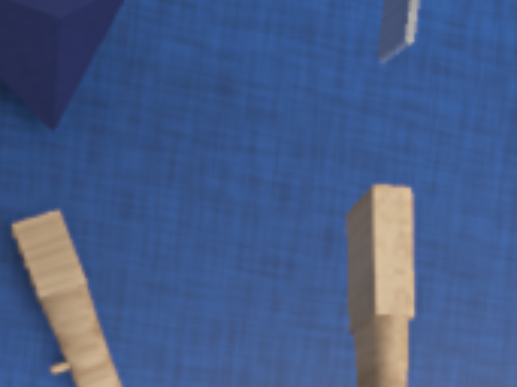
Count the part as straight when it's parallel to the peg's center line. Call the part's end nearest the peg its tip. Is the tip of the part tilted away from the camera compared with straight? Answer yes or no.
no
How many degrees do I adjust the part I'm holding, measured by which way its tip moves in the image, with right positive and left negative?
8.2°
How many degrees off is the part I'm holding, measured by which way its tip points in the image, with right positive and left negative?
-8.2°
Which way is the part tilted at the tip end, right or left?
Left
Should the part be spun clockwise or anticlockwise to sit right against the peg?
clockwise
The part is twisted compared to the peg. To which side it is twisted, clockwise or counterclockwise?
Counterclockwise
